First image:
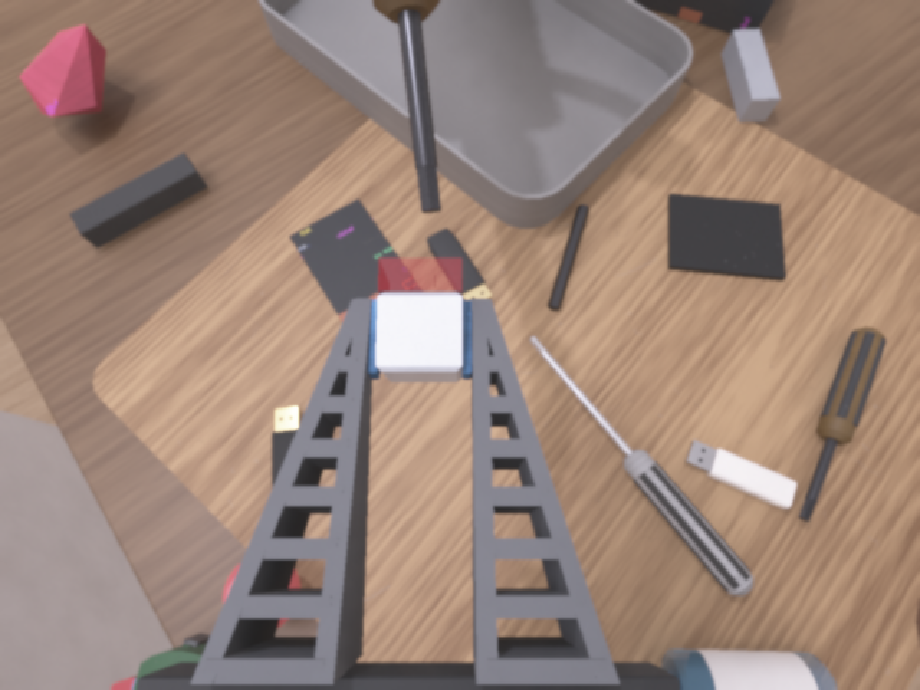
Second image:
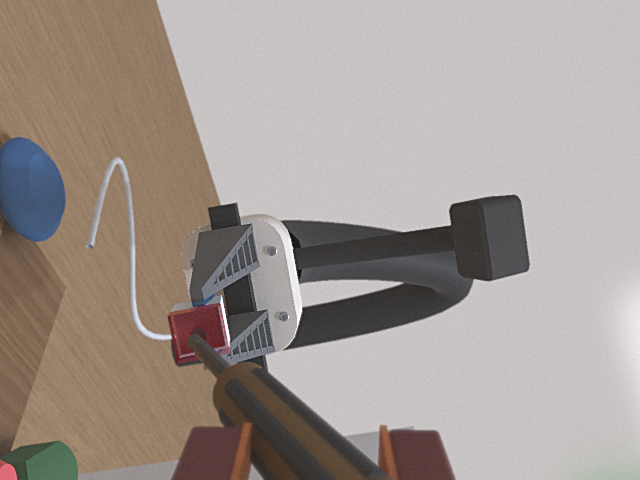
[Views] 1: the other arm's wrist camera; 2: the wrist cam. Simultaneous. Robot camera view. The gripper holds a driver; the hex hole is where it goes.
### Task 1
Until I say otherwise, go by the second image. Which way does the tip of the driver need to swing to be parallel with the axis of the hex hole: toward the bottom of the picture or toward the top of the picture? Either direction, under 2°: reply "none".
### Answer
down
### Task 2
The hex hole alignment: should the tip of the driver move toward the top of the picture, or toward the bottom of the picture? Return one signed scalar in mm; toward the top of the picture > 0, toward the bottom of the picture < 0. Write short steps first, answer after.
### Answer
Tip at [194, 340], hex hole at [198, 335]
Gap along the axis ≈ 14.6 mm
Pushed straight in, it lands at [197, 330]
Its miss has a component of 4.9 px toward the top of the picture
Scale that way ≈ 2.8 px/mm
Offset = 4.9 / 2.8 = 1.8 mm
Final answer: -1.8
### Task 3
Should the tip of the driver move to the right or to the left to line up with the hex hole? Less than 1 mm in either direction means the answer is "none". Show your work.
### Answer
Tip at [194, 340], hex hole at [198, 335]
Gap along the axis ≈ 14.6 mm
Pushed straight in, it lands at [197, 330]
Its miss has a component of 0.7 px to the left
Scale that way ≈ 2.91 px/mm
Offset = 0.7 / 2.91 = 0.2 mm
Final answer: none
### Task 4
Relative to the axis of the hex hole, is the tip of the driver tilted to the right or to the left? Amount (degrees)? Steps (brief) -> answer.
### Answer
Tip at [194, 340]
50 mm back along its center line: [247, 397]
If it were straight, that would be at [176, 393]
The difference has a component of 70.4 px to the right
At about 4.26 px/mm, that's 70.4 / 4.26 = 16.5 mm
Its rear end leans asin(16.5 / 50) = 19° that way, so its tip points to the left
Final answer: 19° left
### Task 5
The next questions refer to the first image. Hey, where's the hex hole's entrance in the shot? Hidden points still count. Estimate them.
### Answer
[423, 272]
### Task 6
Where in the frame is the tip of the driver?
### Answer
[431, 212]
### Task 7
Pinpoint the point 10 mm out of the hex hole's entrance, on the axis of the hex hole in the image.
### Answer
[423, 230]
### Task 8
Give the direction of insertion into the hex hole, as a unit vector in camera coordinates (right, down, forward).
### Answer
[0.00, 0.98, -0.20]
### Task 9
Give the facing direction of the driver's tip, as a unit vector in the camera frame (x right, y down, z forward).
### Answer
[0.11, 0.99, 0.12]
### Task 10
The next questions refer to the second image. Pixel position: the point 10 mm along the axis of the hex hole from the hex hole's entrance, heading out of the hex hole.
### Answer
[196, 342]
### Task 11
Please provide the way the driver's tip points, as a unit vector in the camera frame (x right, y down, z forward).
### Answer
[-0.46, -0.11, 0.88]
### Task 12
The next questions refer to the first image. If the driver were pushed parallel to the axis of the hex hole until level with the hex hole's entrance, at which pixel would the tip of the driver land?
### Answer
[431, 272]
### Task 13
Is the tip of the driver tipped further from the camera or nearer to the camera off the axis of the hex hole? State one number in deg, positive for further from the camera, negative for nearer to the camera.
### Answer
18
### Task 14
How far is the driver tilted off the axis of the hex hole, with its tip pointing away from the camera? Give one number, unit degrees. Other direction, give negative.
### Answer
18
